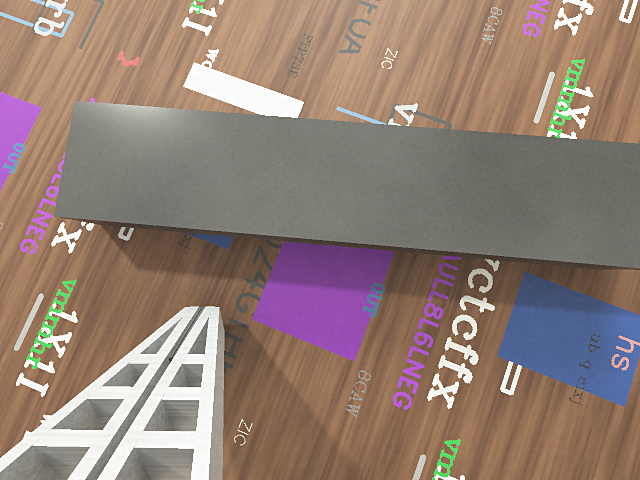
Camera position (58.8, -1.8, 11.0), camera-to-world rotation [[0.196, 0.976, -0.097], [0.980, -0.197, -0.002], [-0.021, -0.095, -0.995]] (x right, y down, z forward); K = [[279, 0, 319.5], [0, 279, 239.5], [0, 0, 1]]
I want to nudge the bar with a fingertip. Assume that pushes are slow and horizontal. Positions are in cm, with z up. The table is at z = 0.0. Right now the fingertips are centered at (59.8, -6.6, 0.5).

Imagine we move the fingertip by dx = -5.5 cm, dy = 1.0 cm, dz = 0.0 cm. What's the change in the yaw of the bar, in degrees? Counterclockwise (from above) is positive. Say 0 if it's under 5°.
-15
